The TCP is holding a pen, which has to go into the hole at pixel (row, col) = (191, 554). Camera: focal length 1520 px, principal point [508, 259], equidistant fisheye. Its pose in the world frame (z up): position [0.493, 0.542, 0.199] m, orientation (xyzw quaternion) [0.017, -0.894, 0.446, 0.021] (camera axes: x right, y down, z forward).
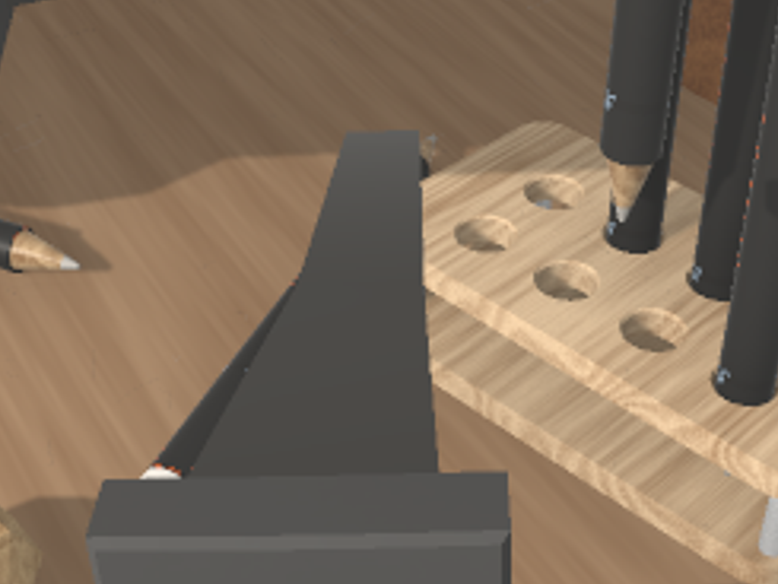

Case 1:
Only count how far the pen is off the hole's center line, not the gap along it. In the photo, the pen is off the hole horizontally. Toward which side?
The right side
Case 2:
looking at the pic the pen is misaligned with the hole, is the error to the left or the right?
to the right
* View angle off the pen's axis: 52.4°
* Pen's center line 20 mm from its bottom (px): [634, 122]
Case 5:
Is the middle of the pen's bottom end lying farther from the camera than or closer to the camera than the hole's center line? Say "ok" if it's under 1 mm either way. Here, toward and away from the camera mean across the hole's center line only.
Closer
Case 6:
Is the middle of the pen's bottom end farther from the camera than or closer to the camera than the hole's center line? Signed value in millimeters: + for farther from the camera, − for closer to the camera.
-40.3
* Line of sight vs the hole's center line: 55.8°
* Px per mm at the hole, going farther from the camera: 2.8
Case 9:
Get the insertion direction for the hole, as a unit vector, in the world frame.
[0.00, 0.00, -1.00]
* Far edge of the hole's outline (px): [556, 176]
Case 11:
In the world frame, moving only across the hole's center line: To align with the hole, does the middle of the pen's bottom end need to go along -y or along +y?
-y
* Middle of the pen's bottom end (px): [621, 220]
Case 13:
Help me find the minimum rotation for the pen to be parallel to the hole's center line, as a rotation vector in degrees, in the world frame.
[3, 0, 0]
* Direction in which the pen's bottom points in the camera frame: [-0.06, 0.77, 0.64]
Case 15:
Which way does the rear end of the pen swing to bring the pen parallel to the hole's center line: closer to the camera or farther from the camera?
Farther
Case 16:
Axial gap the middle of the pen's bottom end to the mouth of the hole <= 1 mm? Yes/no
No
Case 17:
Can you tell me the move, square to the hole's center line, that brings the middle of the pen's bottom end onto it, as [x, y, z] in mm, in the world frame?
[9.3, -41.3, 0.0]
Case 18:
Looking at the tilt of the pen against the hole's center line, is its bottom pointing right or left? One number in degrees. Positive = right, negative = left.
-0.5
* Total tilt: 2.6°
